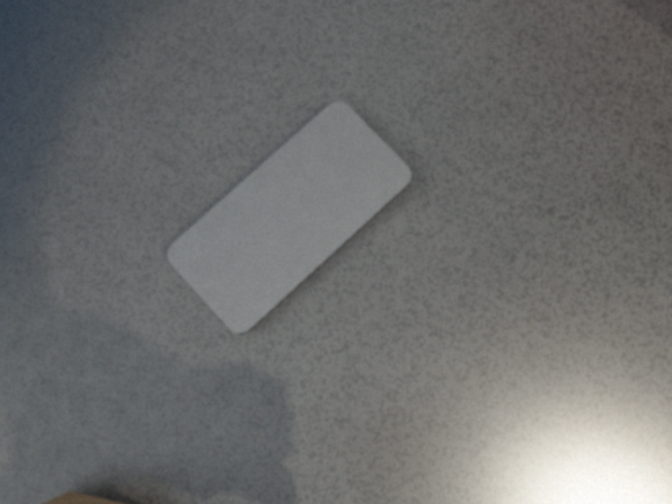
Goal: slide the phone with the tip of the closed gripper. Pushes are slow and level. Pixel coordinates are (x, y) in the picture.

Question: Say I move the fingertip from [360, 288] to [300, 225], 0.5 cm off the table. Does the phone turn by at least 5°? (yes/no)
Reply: no
